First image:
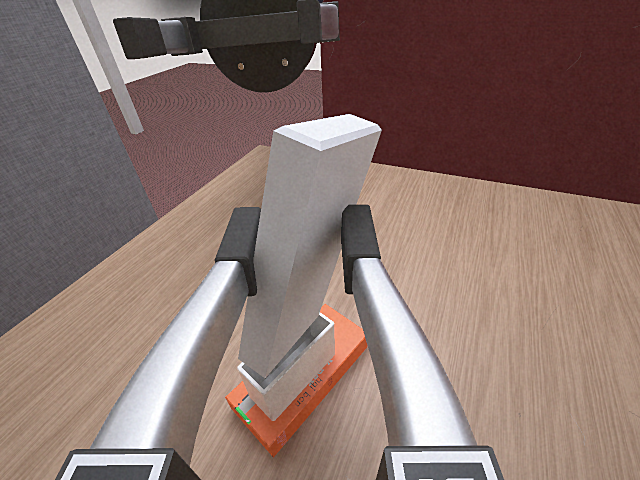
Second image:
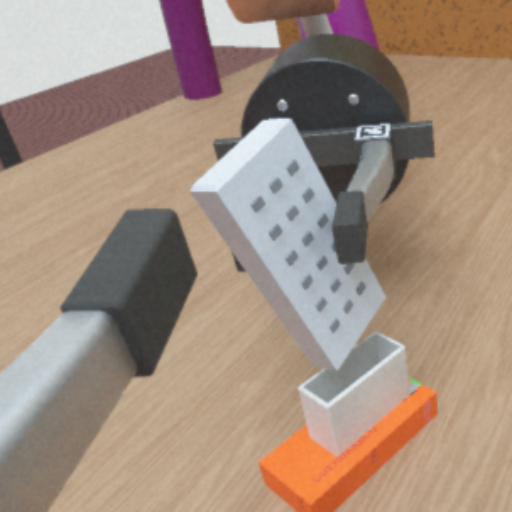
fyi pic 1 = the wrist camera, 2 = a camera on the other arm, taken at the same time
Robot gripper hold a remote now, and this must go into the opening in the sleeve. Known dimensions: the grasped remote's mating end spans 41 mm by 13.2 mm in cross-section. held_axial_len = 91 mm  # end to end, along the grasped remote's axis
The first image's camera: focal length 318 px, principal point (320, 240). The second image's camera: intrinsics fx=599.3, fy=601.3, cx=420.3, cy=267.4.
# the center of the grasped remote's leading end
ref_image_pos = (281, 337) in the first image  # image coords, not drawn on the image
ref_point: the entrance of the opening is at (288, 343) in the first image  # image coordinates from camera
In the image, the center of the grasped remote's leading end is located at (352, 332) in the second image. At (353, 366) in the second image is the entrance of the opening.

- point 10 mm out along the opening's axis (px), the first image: (285, 331)
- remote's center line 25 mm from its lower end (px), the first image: (292, 295)
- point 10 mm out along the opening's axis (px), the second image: (350, 347)
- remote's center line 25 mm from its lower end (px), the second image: (326, 291)
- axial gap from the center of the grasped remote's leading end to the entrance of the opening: 13.9 mm
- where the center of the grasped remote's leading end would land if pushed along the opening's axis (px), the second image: (356, 357)
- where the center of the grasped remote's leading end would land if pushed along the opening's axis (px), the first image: (285, 354)
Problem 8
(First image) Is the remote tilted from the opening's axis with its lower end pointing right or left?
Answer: left
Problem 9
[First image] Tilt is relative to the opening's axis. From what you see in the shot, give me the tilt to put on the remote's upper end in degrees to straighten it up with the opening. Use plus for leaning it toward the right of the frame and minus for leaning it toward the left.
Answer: -17°
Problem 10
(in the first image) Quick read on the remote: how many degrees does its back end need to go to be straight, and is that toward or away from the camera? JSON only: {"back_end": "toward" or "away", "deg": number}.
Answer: {"back_end": "toward", "deg": 2}
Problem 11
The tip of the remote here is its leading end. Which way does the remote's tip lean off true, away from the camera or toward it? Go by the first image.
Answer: Toward
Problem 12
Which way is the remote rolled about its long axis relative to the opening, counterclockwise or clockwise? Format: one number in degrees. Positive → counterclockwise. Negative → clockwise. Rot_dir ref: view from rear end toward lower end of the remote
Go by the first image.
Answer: 11
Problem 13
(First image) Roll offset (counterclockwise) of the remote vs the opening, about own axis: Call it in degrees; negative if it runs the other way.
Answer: 11
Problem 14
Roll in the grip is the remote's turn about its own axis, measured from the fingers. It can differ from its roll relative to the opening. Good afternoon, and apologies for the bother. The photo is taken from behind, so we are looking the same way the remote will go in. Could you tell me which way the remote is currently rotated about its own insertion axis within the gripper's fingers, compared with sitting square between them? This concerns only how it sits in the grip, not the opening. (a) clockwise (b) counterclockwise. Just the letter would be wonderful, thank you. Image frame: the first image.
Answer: a
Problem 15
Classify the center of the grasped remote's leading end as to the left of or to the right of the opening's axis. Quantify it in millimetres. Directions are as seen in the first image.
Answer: 2.1 mm left
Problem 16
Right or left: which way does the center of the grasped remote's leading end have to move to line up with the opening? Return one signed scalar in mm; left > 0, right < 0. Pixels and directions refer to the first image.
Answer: -2.1
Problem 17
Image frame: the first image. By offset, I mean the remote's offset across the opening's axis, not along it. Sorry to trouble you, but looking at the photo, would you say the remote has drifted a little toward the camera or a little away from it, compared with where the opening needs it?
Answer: toward
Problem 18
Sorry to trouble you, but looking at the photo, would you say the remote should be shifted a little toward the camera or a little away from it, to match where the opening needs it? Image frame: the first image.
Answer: away
